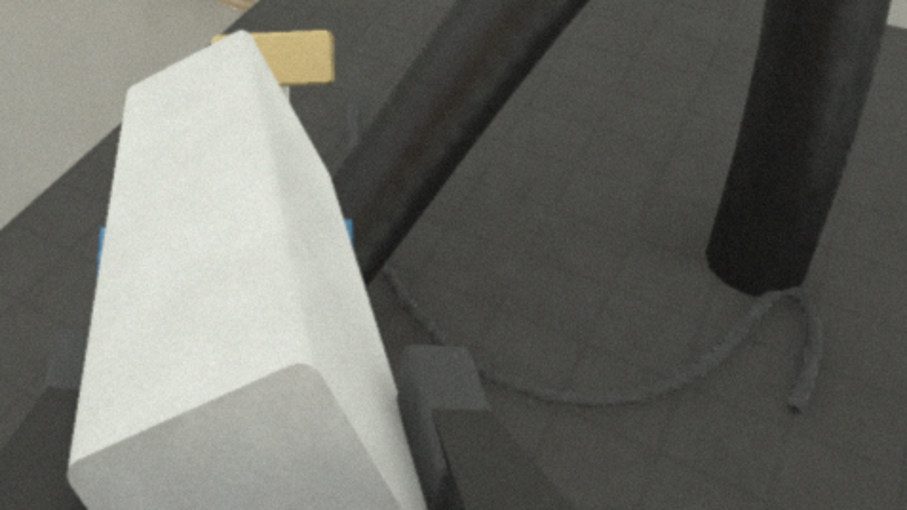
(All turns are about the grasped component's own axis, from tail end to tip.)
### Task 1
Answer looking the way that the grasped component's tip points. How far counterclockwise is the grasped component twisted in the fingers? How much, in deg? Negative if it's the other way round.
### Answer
31

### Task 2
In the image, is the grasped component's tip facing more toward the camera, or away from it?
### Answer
Away
